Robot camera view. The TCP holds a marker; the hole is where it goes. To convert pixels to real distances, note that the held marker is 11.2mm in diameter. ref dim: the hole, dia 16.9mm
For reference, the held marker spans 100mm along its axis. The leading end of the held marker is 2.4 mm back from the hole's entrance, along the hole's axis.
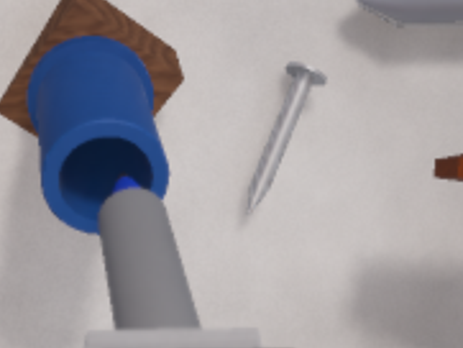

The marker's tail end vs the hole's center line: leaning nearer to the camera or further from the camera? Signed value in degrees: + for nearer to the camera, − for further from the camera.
0

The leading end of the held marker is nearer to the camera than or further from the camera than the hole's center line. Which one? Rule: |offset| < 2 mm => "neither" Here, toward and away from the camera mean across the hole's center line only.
neither

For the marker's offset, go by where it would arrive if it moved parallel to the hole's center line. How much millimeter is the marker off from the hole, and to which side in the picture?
3 mm to the right

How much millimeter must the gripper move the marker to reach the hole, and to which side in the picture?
3 mm to the left

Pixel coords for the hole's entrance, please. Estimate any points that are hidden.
(106, 179)

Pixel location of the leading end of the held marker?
(122, 175)

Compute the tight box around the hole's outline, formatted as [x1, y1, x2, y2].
[58, 136, 153, 221]

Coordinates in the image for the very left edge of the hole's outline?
(59, 189)

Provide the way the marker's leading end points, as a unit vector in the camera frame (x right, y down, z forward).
[-0.16, -0.38, 0.91]

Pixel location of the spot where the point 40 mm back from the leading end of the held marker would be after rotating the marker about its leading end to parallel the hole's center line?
(152, 305)

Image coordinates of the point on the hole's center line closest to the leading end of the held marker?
(107, 185)

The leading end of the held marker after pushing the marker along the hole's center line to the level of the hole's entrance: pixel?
(121, 169)

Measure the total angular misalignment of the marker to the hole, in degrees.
0°
